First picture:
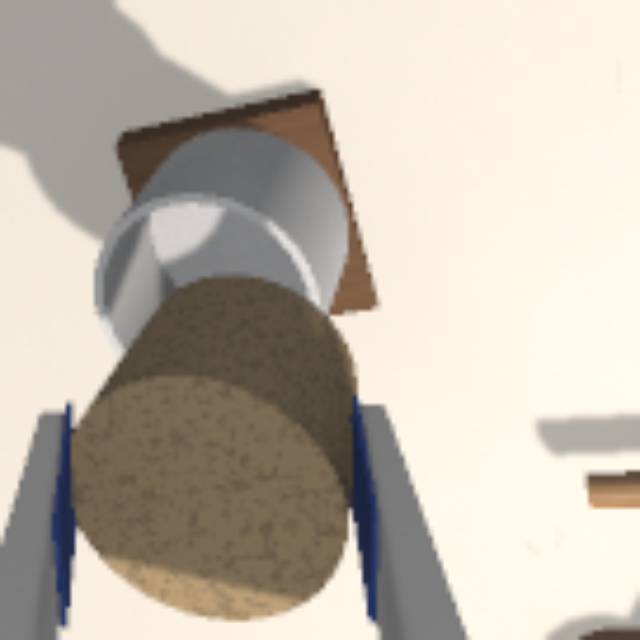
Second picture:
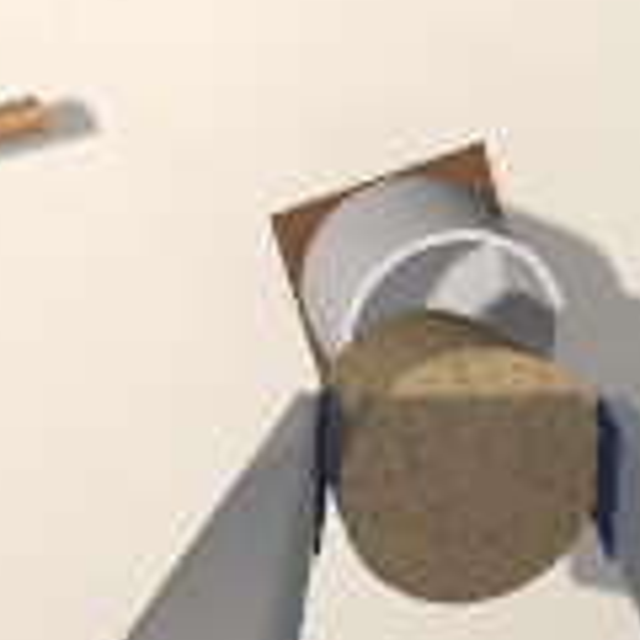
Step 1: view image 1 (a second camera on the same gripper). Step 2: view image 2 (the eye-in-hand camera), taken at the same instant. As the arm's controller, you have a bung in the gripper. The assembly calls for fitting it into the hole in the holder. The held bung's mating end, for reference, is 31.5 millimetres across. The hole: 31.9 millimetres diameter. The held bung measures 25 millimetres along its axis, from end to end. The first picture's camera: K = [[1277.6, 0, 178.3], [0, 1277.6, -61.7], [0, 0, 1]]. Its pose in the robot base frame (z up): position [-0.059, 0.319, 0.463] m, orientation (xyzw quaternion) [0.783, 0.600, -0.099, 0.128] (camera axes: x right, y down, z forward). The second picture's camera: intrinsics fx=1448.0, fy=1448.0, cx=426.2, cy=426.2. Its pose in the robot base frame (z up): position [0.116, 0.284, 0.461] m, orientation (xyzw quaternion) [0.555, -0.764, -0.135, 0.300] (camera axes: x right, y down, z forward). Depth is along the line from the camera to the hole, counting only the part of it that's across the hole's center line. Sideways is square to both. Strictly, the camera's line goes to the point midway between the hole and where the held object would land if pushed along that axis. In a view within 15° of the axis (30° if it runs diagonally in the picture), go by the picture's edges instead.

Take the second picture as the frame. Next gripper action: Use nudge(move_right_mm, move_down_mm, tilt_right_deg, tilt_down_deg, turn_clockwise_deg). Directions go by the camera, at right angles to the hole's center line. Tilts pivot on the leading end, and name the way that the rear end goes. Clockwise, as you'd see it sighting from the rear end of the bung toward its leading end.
nudge(10.7, -1.0, 0, 5, 0)

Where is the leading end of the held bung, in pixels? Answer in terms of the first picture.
[247, 370]

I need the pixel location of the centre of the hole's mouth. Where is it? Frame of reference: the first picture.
[204, 303]

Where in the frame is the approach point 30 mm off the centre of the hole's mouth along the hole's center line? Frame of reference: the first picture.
[145, 418]

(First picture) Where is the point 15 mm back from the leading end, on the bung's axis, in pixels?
[221, 446]

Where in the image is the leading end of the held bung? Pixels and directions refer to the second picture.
[419, 410]

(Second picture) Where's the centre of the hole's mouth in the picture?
[454, 342]

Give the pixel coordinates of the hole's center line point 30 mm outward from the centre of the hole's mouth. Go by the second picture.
[522, 430]

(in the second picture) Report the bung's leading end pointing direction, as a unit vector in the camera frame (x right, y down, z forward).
[-0.27, -0.35, 0.90]

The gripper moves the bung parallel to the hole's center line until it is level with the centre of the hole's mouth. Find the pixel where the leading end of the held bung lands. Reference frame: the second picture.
[384, 357]

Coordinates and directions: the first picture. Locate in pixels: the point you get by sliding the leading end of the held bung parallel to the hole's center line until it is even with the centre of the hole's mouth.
[275, 303]
